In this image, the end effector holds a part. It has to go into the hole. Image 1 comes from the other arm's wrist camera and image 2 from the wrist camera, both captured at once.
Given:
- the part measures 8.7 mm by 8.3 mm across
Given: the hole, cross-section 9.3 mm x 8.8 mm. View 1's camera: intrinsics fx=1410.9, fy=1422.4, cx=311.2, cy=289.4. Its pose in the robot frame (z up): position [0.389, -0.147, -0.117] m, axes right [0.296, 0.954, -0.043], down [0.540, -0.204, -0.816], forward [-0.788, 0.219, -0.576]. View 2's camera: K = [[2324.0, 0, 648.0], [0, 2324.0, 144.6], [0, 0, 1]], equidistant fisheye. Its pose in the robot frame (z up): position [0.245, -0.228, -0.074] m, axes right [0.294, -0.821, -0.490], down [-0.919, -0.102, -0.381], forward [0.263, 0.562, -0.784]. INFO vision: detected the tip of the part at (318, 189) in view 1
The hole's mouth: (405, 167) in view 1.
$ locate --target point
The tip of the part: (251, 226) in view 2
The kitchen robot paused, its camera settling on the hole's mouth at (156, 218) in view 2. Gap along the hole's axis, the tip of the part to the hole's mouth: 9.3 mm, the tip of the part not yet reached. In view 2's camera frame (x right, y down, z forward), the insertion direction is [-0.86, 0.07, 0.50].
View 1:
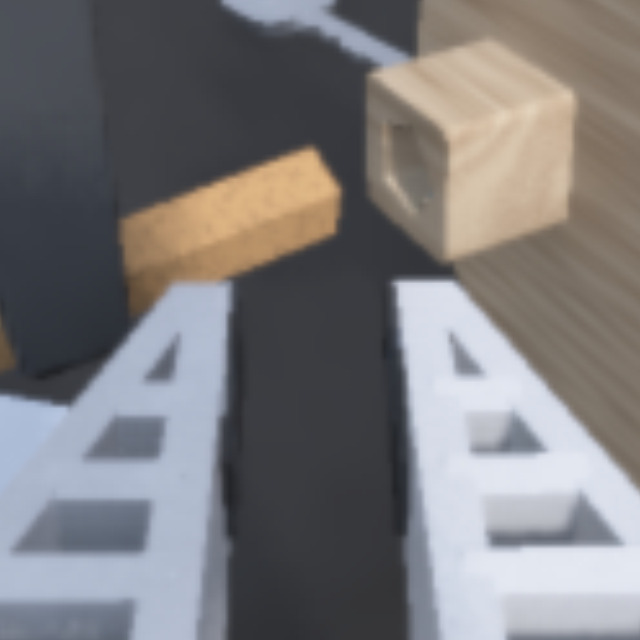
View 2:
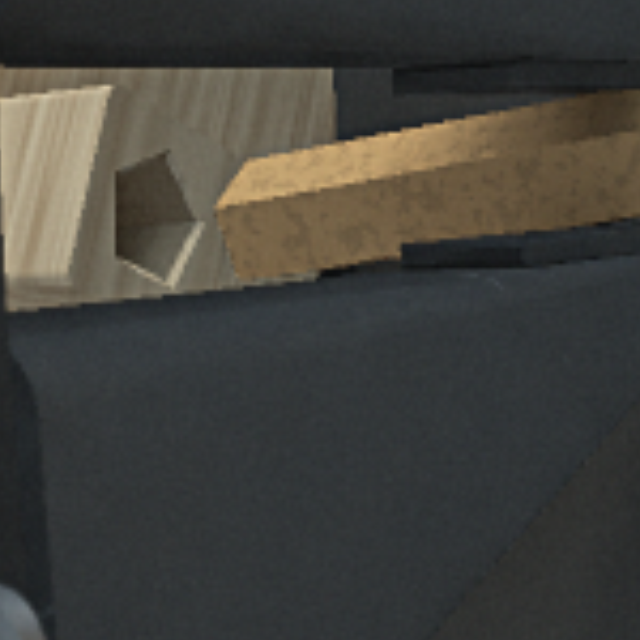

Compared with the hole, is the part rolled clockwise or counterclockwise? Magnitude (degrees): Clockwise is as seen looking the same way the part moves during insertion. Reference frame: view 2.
24° counterclockwise
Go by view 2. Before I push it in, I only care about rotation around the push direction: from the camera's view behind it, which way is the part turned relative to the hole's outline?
Counterclockwise
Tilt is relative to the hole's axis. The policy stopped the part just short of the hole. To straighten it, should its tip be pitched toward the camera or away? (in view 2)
Its tip should be pitched away from the camera.
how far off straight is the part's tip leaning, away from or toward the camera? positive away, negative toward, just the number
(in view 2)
-3°
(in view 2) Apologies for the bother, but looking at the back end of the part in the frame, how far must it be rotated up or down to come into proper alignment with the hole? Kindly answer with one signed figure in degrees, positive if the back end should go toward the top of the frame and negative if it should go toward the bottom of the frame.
-5°
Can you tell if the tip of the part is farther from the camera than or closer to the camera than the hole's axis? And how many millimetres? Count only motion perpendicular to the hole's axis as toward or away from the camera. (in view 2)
0.4 mm closer
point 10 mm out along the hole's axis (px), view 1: (318, 195)
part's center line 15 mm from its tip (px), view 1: (187, 241)
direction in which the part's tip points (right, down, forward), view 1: [0.83, -0.36, 0.43]
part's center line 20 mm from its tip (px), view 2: (488, 184)
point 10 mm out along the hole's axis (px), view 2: (260, 210)
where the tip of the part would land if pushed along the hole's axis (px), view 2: (154, 232)
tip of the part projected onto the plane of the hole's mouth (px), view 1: (399, 163)
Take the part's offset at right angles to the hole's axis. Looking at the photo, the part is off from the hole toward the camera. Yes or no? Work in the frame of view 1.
No
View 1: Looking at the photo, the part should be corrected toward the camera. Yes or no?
Yes
